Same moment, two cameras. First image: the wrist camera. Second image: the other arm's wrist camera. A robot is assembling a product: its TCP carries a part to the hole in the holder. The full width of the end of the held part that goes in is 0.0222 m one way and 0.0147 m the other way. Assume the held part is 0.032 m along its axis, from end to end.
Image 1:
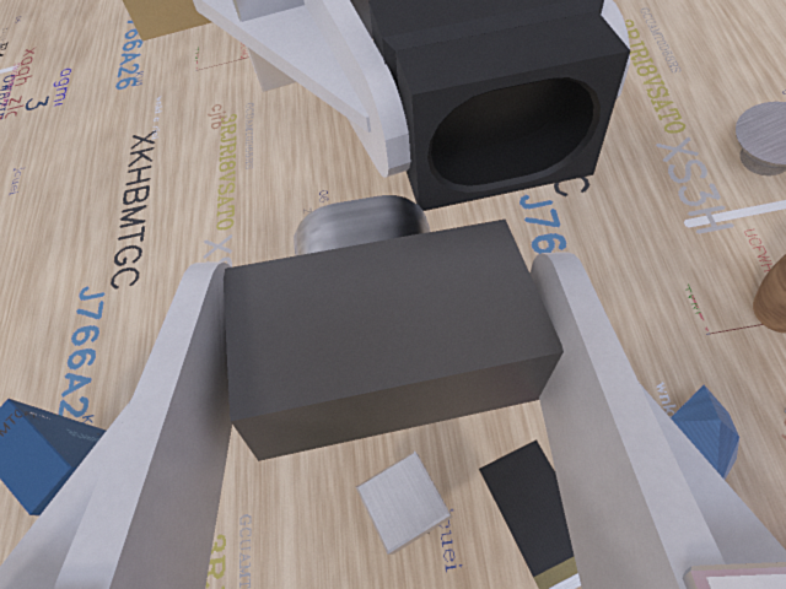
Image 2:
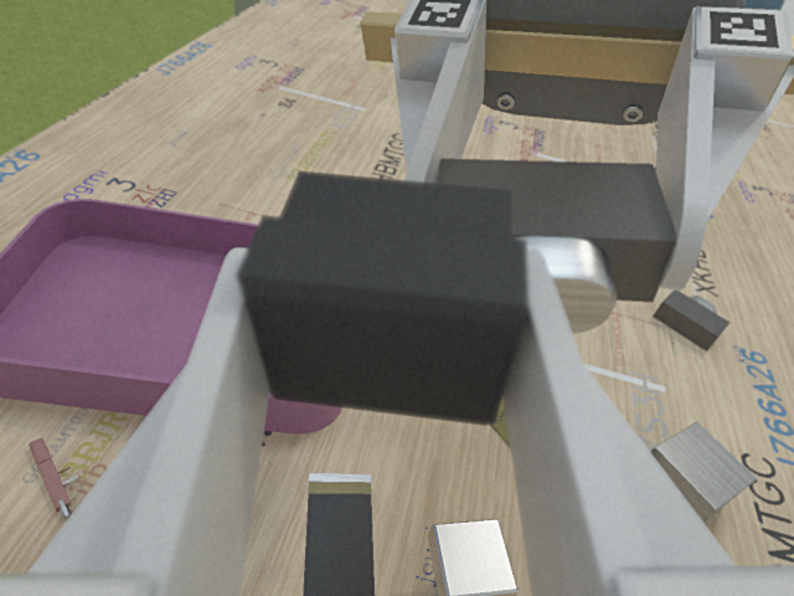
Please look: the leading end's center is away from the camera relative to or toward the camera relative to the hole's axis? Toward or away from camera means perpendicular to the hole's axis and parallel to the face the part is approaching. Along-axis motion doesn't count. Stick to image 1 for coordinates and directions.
Away
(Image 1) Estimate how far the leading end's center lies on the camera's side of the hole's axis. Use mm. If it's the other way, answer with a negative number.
-6.3
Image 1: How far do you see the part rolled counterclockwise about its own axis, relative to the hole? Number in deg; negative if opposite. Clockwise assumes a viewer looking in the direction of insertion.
-4.0
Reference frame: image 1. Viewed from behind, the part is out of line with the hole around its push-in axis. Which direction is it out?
Clockwise
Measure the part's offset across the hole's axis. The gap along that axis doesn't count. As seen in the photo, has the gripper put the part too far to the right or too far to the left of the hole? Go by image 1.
It has put it too far to the left.
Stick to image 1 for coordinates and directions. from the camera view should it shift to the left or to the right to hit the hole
to the right
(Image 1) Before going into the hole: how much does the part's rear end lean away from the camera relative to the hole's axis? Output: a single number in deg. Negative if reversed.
0.9
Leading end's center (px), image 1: (359, 228)
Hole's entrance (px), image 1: (514, 139)
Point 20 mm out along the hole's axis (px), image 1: (565, 239)
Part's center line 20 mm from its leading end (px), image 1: (384, 331)
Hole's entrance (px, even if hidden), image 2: (402, 240)
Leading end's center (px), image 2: (548, 306)
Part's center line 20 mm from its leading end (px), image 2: (542, 230)
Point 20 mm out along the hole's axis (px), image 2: (415, 165)
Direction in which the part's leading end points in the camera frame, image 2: [-0.12, 0.72, -0.68]
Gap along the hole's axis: 0.2 mm
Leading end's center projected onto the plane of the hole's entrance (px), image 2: (548, 307)
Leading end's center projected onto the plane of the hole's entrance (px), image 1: (359, 227)
